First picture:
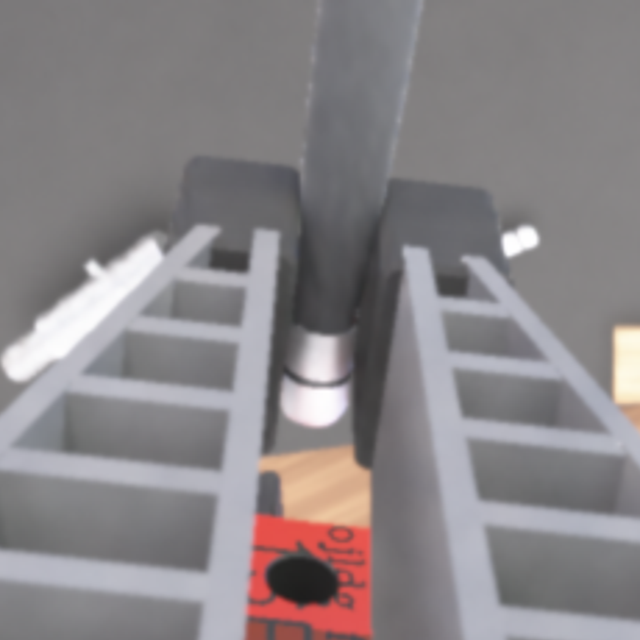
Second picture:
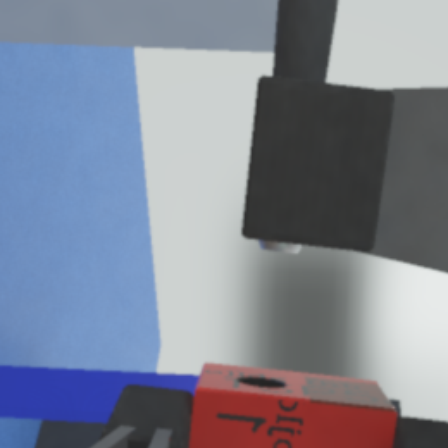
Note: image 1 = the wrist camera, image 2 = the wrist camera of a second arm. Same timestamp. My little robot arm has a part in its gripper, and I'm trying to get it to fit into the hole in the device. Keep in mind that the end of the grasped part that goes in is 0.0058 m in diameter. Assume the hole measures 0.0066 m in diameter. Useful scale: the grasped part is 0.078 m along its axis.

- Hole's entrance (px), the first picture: [302, 578]
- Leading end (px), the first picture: [311, 408]
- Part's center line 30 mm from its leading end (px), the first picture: [358, 82]
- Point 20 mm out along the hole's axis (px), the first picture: [329, 390]
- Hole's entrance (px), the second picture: [261, 382]
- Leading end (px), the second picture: [279, 250]
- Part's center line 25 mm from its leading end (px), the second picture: [302, 52]
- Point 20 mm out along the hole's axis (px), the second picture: [278, 236]
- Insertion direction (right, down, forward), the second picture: [-0.11, 0.97, 0.21]
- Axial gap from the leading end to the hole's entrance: 18.2 mm
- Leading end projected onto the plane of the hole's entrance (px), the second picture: [263, 384]
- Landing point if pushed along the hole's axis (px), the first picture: [287, 578]

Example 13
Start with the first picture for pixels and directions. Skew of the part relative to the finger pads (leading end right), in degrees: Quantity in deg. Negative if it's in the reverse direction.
0

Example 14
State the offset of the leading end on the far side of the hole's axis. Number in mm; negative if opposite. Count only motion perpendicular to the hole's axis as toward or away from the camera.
-0.4

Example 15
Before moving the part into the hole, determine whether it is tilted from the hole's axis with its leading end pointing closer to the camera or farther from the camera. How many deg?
0°
